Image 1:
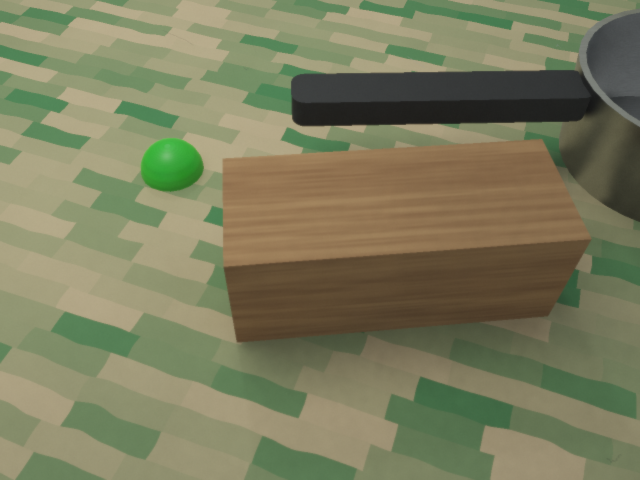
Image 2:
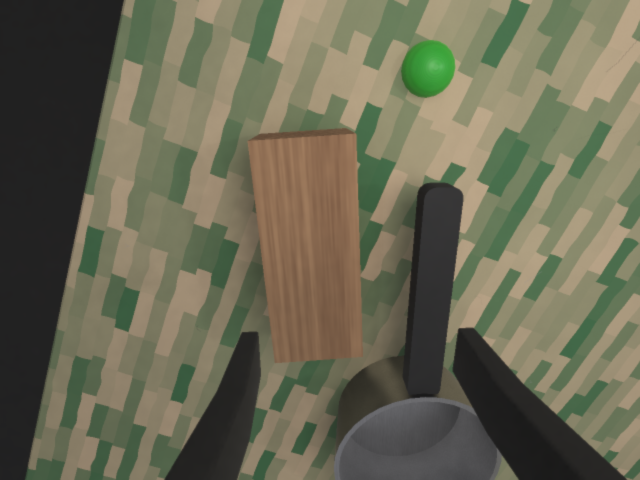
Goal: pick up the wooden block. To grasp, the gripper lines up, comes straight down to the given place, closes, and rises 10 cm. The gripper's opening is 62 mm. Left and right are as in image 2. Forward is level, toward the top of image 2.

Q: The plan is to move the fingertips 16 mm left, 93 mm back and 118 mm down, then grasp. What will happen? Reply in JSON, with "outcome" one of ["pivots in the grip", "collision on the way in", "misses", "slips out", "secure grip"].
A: {"outcome": "misses"}

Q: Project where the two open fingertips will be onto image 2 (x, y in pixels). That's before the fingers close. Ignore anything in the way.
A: (263, 363) and (354, 361)
